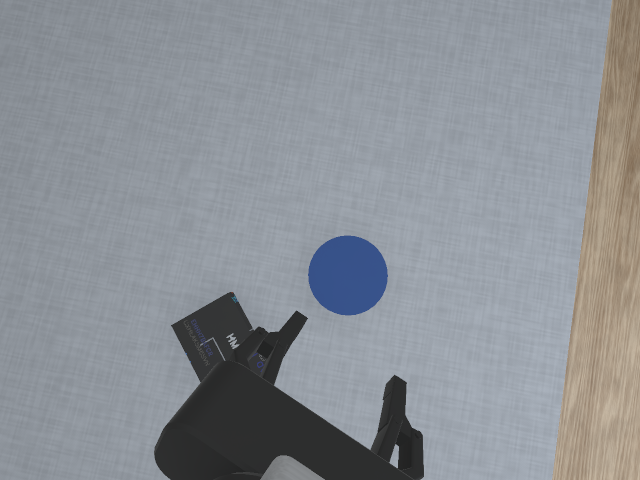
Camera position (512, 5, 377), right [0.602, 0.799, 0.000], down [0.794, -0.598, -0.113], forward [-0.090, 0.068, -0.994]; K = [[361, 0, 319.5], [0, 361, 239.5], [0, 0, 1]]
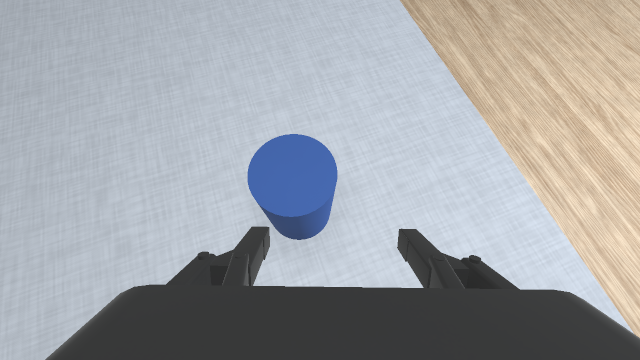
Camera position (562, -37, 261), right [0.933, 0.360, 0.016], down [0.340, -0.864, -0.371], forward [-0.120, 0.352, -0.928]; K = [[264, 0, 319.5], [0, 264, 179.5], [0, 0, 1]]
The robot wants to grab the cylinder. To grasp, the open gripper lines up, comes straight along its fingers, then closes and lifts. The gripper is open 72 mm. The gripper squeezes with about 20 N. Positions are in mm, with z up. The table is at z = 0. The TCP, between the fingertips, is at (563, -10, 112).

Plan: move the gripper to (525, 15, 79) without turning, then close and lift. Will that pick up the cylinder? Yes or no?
Yes

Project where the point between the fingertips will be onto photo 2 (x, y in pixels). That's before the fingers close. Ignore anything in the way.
(293, 193)

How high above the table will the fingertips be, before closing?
79 mm

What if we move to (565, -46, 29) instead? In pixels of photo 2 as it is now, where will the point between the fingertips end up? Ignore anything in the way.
(313, 297)

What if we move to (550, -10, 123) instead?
(313, 225)

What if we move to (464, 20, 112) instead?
(206, 138)

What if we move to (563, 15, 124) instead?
(350, 192)
